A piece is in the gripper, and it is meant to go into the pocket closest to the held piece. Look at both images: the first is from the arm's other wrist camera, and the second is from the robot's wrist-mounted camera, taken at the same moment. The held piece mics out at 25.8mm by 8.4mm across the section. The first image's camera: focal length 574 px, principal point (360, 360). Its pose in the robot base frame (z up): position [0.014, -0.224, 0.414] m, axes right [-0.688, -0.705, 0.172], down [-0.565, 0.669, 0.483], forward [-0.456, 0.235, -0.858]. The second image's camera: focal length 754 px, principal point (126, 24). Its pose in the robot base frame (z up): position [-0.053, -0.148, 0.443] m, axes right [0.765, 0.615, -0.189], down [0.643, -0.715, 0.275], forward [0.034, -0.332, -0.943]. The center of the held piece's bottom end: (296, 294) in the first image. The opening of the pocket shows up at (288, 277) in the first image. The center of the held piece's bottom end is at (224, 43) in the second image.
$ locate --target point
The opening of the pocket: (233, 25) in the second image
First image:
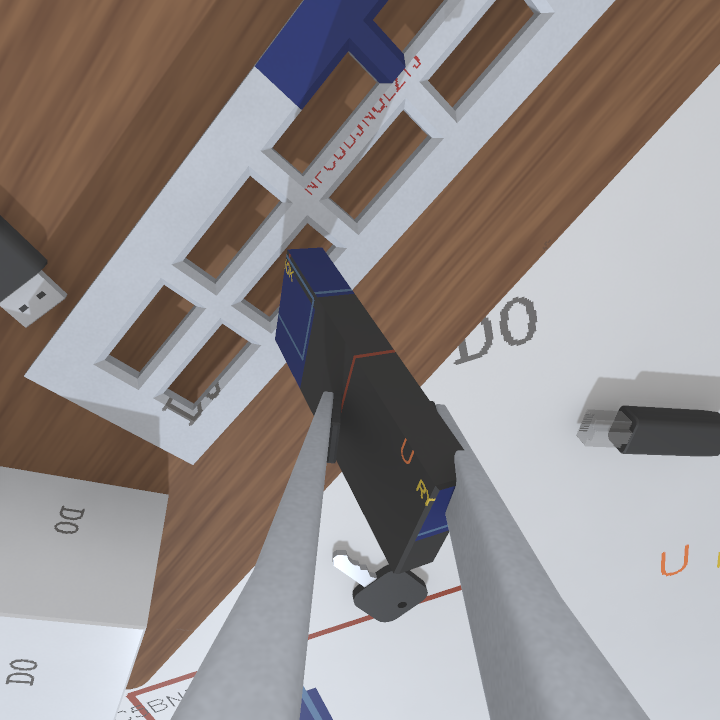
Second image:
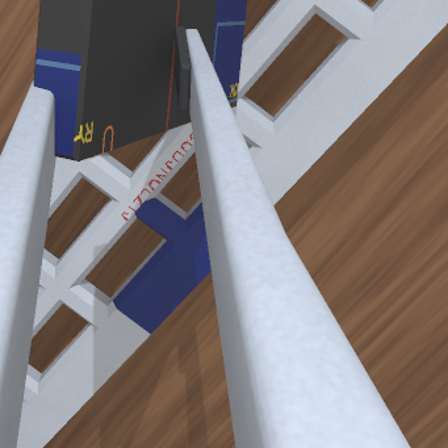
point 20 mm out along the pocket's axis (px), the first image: (294, 308)
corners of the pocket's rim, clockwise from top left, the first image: (308, 225), (337, 249), (270, 325), (240, 304)
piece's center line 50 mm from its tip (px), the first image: (391, 454)
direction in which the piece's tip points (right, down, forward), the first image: [-0.42, -0.66, 0.63]
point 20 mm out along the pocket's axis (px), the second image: (227, 52)
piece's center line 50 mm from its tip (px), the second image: (114, 57)
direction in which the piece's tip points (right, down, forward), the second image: [0.46, -0.02, 0.89]
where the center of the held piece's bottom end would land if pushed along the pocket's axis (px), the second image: (228, 27)
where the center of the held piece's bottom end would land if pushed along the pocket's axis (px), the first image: (292, 275)

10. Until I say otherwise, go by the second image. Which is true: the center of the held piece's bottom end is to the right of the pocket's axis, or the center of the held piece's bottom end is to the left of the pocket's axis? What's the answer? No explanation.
left

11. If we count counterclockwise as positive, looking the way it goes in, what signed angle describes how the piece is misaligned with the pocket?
35°

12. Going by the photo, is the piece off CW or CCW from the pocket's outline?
It's off 35° CCW.

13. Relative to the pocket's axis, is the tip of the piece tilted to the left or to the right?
right

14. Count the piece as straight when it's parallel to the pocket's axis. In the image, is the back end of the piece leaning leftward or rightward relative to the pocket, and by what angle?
Leftward, 19°

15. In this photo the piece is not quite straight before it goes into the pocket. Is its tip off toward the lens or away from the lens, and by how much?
Away from the lens, 11°

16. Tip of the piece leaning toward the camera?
No

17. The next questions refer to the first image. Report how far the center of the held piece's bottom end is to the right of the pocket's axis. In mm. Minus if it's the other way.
+1.2
